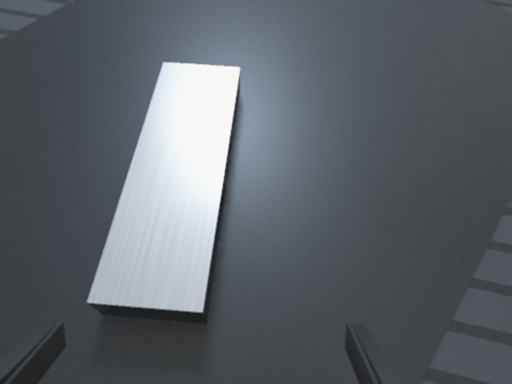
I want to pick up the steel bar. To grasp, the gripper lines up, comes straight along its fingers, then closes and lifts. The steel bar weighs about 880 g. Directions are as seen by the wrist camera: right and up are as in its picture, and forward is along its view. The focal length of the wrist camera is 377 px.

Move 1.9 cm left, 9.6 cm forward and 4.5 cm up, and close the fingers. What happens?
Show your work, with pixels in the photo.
Open fingertips: (124, 169) and (262, 171)
Their height above the table: 1.1 cm
Way in: clear.
The fingers overlap it by 1.3 cm from their tips.
Width at the pads: 4.4 cm
Once gripped, the pads press on it head-on.
Weight: about 880 g
Center of mass: (181, 171)
The pads can hold that.
Answer: It's held firmly, and lifts cleanly.

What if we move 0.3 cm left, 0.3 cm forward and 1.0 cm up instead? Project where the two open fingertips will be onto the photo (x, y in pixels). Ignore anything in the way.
(58, 288) and (329, 290)

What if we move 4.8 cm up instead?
(65, 133) and (345, 137)

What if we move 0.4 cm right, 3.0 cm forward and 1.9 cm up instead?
(125, 237) and (335, 239)
